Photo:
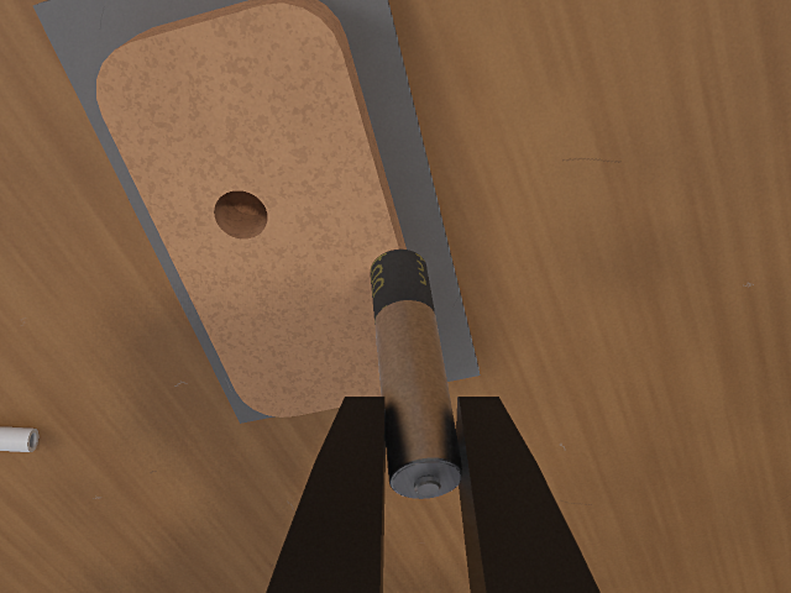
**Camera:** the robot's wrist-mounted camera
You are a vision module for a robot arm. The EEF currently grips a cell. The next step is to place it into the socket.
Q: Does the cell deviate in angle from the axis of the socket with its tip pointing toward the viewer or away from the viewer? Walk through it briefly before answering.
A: Tip at x=398, y=269
30 mm back along its center line: x=415, y=400
If it were straight, that would be at x=398, y=370
The difference has a component of 30.0 px away from the viewer
At about 5.31 px/mm, that's 30.0 / 5.31 = 5.6 mm
Its tail end leans asin(5.6 / 30) = 11° that way, so its tip points toward the viewer
=> Toward
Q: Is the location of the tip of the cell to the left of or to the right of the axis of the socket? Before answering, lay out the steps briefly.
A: Tip at x=398, y=269, socket at x=240, y=215
Gap along the axis ≈ 22.2 mm
Pushed straight in, it lands at x=398, y=217
Its miss has a component of 154.0 px to the right
Scale that way ≈ 4.78 px/mm
Offset = 154.0 / 4.78 = 32.2 mm
=> Right
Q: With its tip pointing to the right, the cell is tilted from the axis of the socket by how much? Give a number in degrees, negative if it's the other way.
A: -8
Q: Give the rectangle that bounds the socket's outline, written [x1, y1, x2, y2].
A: [214, 190, 267, 238]
